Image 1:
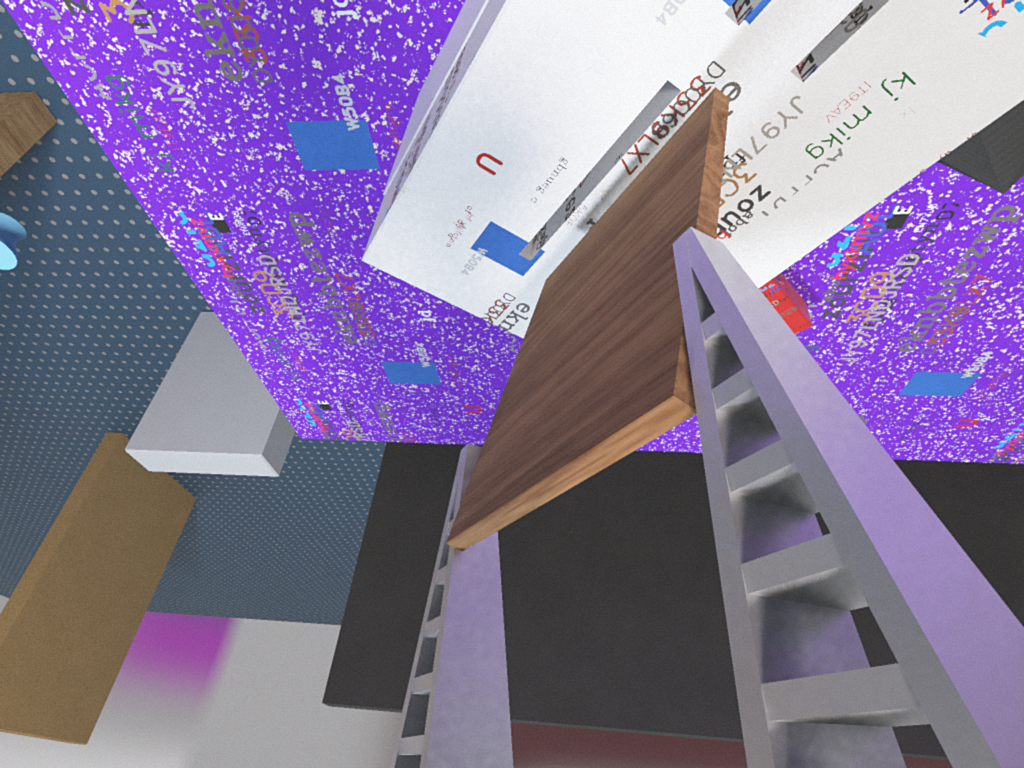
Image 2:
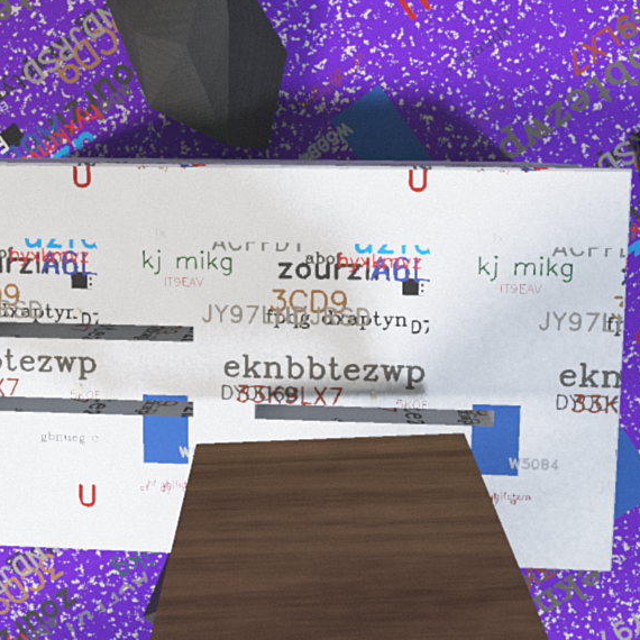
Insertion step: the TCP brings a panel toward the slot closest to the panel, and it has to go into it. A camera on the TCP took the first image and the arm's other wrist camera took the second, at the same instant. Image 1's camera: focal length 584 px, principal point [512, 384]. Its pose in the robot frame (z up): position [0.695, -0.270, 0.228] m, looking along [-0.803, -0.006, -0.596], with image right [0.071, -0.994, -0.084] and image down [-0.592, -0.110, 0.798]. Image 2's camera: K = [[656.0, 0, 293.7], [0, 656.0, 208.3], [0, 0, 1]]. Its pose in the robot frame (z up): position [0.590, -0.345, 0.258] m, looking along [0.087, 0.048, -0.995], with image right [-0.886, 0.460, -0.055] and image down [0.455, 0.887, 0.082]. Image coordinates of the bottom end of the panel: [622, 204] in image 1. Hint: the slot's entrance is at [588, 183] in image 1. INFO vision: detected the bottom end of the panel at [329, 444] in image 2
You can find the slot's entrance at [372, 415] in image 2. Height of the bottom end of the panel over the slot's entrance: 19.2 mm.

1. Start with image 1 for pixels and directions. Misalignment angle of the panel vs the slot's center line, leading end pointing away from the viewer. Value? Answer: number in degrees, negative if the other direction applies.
+5

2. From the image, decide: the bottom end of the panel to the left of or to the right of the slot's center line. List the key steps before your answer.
Leading end at [622, 204], slot at [588, 183]
Gap along the axis ≈ 19.2 mm
Pushed straight in, it lands at [619, 153]
Its miss has a component of 31.5 px to the right
Scale that way ≈ 4.21 px/mm
Offset = 31.5 / 4.21 = 7.5 mm
Final answer: Right

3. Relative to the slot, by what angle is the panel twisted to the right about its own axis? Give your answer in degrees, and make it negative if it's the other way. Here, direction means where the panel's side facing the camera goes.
-3

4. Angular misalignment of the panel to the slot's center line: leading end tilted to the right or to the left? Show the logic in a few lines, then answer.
Leading end at [622, 204]
50 mm back along its center line: [574, 372]
If it were straight, that would be at [630, 391]
The difference has a component of 56.2 px to the left
At about 6.2 px/mm, that's 56.2 / 6.2 = 9.1 mm
Its rear end leans asin(9.1 / 50) = 10° that way, so its leading end points to the right
Final answer: Right

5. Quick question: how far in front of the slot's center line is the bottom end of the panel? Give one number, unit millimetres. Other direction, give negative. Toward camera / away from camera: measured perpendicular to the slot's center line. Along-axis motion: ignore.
+7.4
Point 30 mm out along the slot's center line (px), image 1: [588, 266]
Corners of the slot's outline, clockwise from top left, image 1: [667, 79], [681, 90], [530, 260], [518, 254]
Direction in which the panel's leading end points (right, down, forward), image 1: [0.27, -0.74, 0.62]
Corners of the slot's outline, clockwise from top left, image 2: [254, 403], [494, 410], [493, 426], [254, 419]
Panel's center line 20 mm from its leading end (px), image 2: [335, 510]
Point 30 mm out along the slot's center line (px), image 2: [382, 474]
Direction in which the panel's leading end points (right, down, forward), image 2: [0.00, -0.27, 0.96]
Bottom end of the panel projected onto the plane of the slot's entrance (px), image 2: [330, 410]
